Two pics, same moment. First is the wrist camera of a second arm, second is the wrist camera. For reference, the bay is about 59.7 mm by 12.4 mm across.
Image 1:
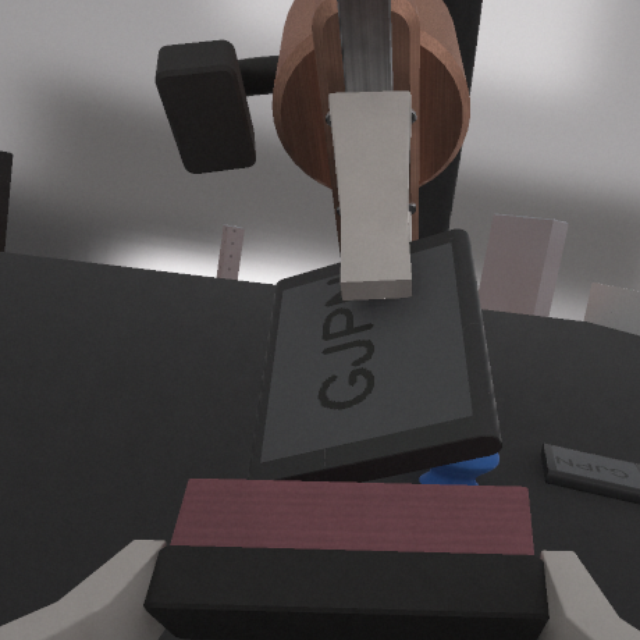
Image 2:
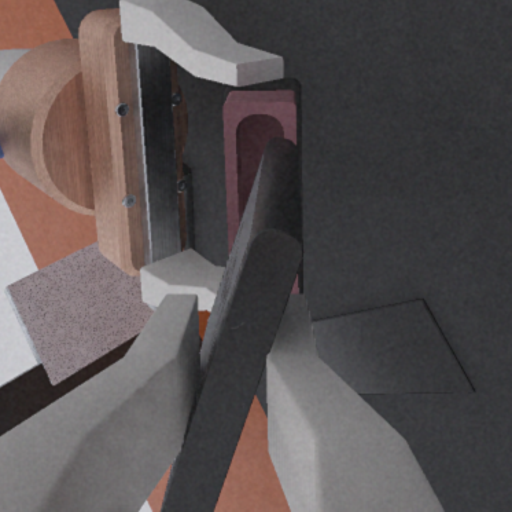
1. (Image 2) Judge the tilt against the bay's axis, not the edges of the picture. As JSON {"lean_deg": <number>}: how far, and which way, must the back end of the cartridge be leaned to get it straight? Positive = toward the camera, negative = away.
{"lean_deg": -4}

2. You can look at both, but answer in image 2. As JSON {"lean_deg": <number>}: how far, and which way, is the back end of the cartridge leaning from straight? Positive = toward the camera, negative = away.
{"lean_deg": 4}

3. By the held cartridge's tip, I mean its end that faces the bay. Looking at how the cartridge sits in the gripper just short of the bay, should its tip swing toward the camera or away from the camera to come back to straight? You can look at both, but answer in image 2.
Its tip should swing 4° toward the camera.

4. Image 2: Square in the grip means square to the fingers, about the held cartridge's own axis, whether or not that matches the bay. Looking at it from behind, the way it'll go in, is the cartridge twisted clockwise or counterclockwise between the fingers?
clockwise

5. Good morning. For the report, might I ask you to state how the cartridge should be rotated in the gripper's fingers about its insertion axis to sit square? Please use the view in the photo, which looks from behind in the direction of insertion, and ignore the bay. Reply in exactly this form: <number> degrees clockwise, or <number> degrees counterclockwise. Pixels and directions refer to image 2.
19 degrees counterclockwise

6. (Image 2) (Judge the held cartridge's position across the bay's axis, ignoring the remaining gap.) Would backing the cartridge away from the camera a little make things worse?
Yes

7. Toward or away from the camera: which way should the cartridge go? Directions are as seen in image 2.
Toward the camera

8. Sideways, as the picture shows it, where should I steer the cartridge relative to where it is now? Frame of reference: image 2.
Further right

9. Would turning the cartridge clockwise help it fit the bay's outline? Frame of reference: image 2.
No.

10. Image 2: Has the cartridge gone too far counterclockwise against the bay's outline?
No
